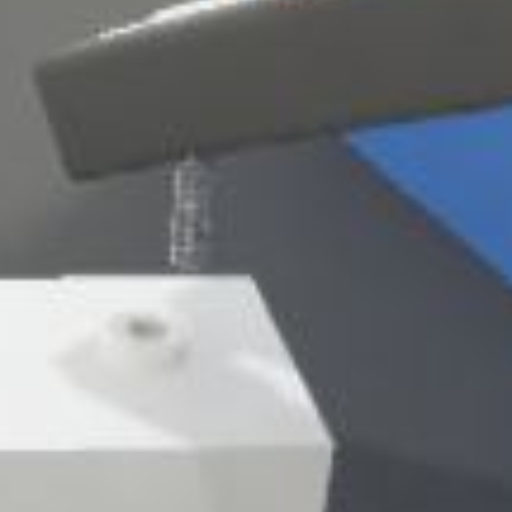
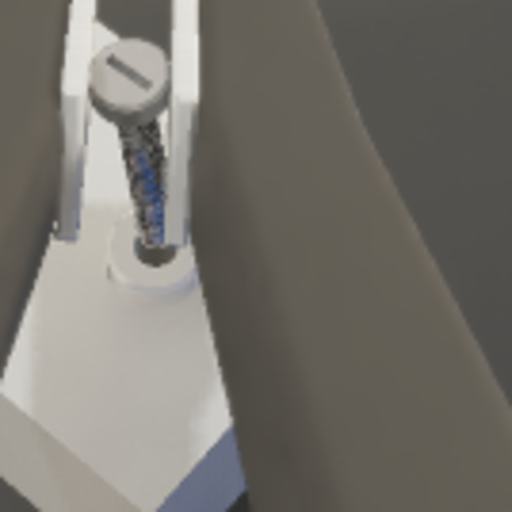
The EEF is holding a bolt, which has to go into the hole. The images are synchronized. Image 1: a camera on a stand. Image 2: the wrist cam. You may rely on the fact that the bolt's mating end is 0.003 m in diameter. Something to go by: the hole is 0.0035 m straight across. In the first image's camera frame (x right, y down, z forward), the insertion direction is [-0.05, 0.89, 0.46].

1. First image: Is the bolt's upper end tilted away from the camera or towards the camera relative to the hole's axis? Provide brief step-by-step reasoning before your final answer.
Bottom at (188, 259)
10 mm back along its center line: (194, 160)
If it were straight, that would be at (201, 155)
The difference has a component of 4.5 px towards the camera
At about 5.35 px/mm, that's 4.5 / 5.35 = 0.8 mm
Its upper end leans asin(0.8 / 10) = 5° that way, so its bottom points away from the camera
Answer: towards
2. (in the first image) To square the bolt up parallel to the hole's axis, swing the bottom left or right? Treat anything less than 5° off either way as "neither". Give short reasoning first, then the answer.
Bottom at (188, 259)
10 mm back along its center line: (194, 160)
If it were straight, that would be at (201, 155)
The difference has a component of 6.7 px left
At about 11.99 px/mm, that's 6.7 / 11.99 = 0.6 mm
Its upper end leans asin(0.6 / 10) = 3° that way, so its bottom points right
Answer: neither
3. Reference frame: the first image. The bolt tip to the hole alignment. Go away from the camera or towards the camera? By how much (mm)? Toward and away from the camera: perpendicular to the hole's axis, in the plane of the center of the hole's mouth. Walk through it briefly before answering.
The first image: bottom at (188, 259), hole at (146, 329)
The second image: bottom at (157, 231), hole at (155, 246)
Let g be the gap along the axis, d the offset away from the first image's camera, and s the offset to the right in the first image
s ≈ 2.8 mm
In the first image it looks 6.4 mm out along the axis: 0.87 g + 0.49 d = 6.4
In the second image it looks 0.1 mm across the axis (right is positive): 0.83 d + 0.55 s = 0.1
Solving: g = 8.3 mm, d = -1.7 mm
Answer: away, 1.7 mm
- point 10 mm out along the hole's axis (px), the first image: (158, 228)
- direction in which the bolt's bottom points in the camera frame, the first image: [0.02, 0.85, 0.53]
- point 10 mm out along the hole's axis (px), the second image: (157, 179)
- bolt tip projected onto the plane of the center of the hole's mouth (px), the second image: (156, 285)
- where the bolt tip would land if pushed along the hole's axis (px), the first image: (177, 343)
